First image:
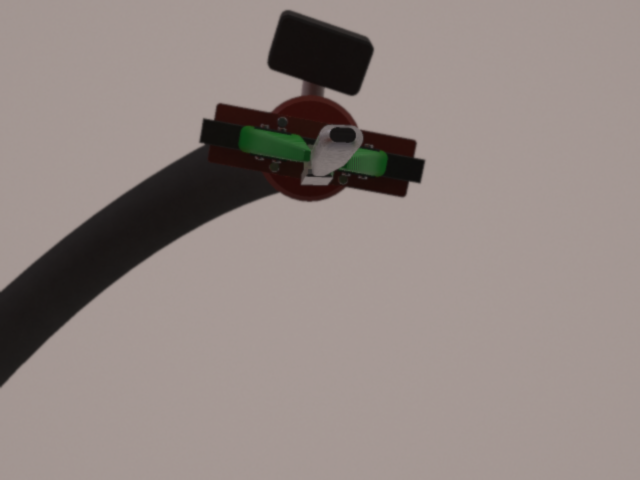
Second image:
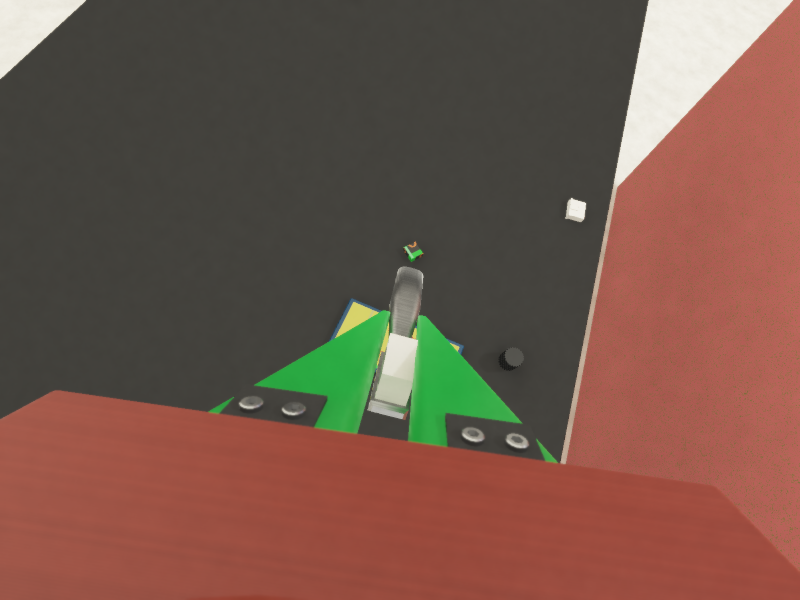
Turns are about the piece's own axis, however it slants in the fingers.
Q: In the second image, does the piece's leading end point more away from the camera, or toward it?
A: away

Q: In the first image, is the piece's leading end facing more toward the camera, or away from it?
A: toward

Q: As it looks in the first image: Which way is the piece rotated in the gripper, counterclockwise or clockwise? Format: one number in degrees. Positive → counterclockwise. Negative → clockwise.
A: 8

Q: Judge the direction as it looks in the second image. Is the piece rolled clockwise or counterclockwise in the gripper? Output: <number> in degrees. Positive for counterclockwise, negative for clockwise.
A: -8
